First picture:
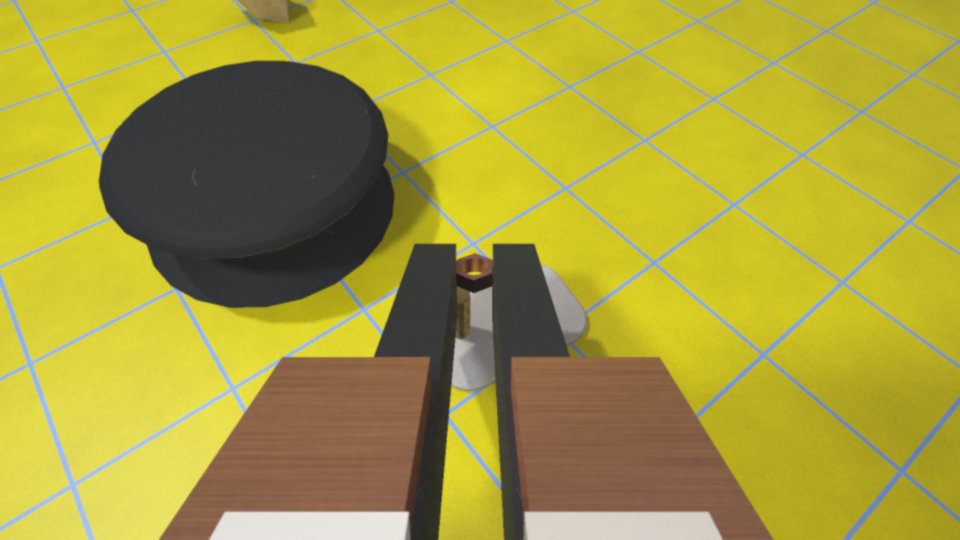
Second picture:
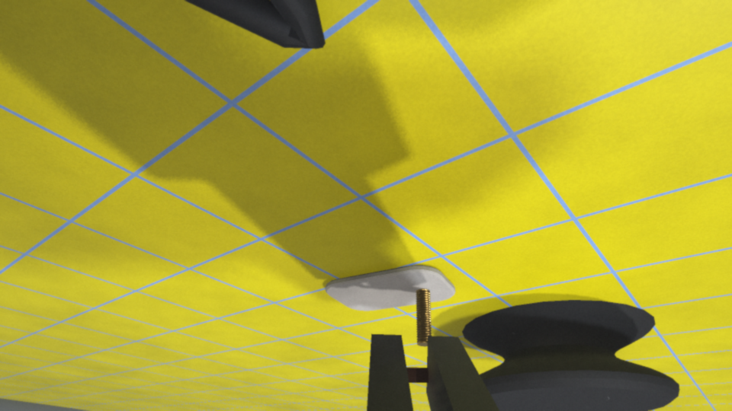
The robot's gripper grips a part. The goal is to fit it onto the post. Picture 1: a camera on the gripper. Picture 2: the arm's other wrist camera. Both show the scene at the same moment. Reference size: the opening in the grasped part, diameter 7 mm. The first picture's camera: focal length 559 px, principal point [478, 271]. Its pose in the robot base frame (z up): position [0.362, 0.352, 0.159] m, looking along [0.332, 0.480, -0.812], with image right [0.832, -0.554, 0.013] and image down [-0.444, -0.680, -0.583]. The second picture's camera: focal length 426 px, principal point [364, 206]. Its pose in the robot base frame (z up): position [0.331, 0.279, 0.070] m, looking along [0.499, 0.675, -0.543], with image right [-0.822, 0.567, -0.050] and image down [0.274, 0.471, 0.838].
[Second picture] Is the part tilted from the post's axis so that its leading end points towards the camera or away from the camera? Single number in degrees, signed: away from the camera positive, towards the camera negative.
-13
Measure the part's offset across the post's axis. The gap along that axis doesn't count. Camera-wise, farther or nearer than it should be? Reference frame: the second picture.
Nearer
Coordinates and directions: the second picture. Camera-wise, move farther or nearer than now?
Farther
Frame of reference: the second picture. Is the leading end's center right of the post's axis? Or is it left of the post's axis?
Left
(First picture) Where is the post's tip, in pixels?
[460, 294]
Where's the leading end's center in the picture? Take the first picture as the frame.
[474, 280]
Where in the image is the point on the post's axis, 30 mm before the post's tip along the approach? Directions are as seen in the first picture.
[458, 226]
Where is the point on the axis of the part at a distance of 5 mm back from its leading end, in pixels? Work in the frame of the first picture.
[474, 266]
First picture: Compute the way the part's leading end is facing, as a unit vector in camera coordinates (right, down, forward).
[0.02, 0.75, 0.66]
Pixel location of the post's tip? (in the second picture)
[424, 344]
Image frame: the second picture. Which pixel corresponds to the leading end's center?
[414, 367]
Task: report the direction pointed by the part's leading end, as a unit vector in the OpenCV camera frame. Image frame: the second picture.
[0.01, -0.94, 0.34]
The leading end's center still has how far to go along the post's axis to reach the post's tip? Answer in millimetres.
8.9 mm
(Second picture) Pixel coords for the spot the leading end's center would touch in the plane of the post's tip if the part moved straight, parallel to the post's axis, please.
[413, 343]
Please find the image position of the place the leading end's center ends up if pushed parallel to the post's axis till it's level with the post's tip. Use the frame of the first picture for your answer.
[474, 297]
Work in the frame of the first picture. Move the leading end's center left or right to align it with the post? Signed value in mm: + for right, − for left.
-4.1
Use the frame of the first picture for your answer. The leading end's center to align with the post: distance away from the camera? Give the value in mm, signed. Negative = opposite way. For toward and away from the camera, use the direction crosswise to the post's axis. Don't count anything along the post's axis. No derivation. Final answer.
1.3
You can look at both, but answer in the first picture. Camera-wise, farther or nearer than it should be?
Nearer
